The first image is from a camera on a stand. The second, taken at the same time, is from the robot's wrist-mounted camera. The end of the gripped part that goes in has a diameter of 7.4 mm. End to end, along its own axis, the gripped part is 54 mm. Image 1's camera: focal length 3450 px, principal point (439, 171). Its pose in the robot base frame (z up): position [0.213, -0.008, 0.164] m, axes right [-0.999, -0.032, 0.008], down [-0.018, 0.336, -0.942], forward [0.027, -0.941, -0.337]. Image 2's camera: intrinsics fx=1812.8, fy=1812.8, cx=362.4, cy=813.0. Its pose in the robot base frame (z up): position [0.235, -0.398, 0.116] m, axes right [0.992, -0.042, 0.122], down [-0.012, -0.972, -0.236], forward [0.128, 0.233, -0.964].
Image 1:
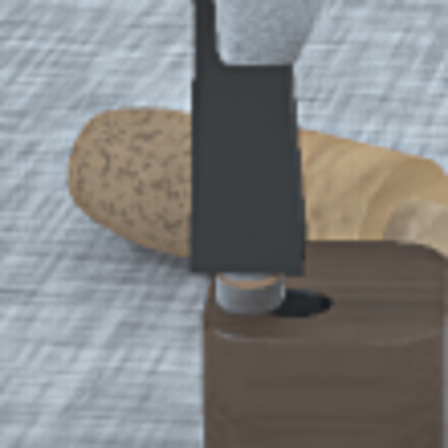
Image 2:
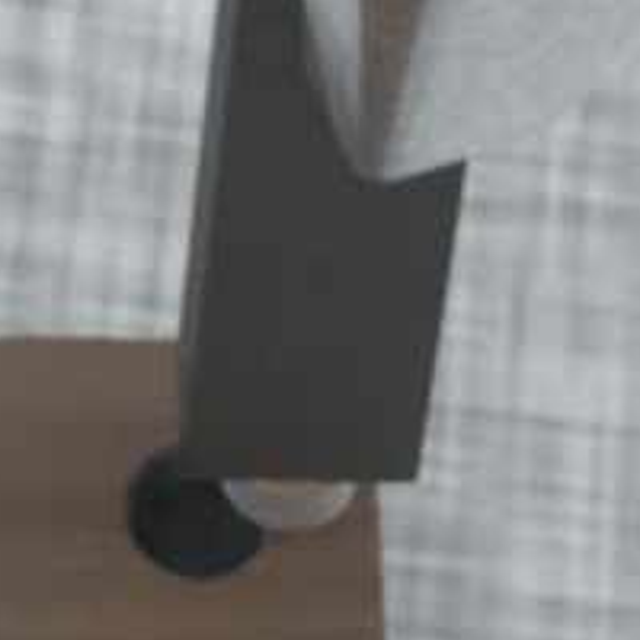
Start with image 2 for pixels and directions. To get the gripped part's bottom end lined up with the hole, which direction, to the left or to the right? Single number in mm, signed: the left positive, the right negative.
+4.4
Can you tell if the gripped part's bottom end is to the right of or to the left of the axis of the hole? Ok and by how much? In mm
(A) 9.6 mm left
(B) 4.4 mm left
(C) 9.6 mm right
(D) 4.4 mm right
D
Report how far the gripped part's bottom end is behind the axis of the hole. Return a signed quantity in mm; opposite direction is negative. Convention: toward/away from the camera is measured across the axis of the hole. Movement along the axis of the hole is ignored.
+2.3
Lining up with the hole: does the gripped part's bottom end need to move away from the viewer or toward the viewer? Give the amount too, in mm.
Toward, 2.3 mm
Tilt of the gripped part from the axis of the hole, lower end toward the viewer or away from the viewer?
Toward
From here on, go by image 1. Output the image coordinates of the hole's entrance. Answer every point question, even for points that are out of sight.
(295, 303)
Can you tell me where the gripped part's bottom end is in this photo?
(250, 298)
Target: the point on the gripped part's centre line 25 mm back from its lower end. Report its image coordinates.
(243, 97)
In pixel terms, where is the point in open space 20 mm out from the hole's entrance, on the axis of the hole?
(294, 130)
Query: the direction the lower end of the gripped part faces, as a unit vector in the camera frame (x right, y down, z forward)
[0.00, 0.87, 0.50]
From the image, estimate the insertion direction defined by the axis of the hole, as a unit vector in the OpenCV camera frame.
[-0.01, 0.94, 0.34]
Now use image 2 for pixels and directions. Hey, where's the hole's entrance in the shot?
(199, 510)
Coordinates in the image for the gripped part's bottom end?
(287, 475)
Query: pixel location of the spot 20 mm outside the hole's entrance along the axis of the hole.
(215, 329)
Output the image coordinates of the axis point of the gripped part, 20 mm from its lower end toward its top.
(322, 218)
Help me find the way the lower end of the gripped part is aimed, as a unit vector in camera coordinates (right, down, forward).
[-0.12, 0.40, 0.91]
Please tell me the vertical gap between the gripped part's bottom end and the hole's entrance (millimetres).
1.1 mm
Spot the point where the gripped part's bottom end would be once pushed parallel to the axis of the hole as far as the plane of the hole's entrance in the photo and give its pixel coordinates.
(285, 484)
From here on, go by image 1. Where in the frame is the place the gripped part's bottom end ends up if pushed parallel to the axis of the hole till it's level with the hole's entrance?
(250, 308)
